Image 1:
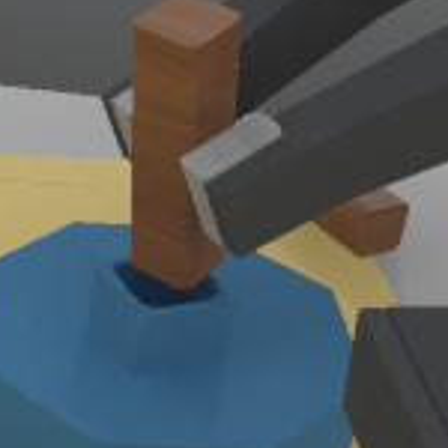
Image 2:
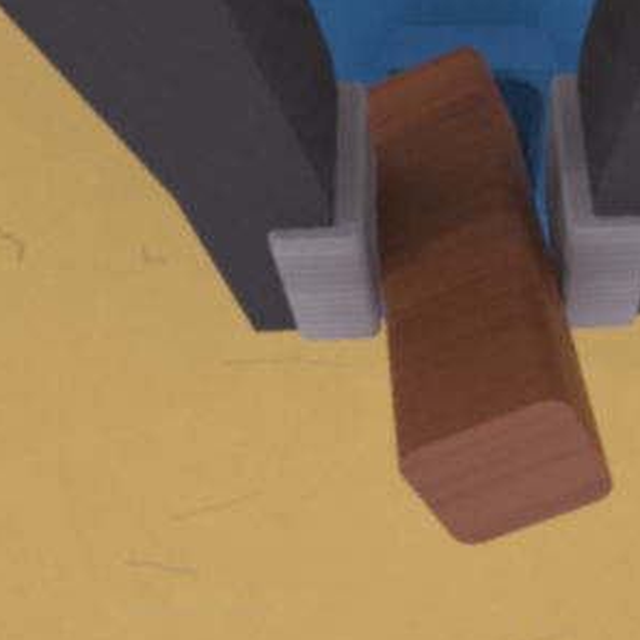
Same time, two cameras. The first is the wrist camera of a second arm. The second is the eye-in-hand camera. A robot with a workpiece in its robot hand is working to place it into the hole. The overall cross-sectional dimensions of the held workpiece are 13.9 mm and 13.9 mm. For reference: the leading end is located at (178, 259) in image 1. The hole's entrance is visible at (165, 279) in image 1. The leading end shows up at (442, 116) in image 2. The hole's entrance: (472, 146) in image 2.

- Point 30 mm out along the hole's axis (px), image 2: (487, 278)
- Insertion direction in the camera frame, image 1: [-0.06, 0.84, 0.54]
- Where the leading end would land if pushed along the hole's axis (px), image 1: (177, 266)
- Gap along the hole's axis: 1.6 mm
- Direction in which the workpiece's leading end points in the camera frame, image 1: [0.07, 0.76, 0.64]

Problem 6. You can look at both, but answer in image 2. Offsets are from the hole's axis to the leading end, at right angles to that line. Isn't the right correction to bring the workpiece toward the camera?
No

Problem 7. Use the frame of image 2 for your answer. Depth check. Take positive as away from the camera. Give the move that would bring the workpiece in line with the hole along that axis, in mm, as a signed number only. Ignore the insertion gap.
+4.7
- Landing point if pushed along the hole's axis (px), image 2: (441, 110)

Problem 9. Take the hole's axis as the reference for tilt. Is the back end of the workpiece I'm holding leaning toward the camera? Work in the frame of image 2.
No.
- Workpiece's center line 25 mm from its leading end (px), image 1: (182, 151)

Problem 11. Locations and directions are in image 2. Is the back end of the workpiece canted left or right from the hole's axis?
Right
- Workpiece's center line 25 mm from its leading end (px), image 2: (468, 256)

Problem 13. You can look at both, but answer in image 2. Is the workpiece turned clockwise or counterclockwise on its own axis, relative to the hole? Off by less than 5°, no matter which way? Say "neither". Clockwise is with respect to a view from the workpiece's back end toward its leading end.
Counterclockwise

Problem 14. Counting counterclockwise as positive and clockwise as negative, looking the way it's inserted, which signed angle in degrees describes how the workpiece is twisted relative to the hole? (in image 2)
24°
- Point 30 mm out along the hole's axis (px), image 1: (188, 137)

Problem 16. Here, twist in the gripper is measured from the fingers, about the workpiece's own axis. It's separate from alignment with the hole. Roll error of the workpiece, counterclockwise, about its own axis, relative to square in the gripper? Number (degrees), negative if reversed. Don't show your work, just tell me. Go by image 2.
+21

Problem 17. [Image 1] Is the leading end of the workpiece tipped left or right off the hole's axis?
Right

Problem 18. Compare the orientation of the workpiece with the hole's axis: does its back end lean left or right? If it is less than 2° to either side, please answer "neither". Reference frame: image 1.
Left
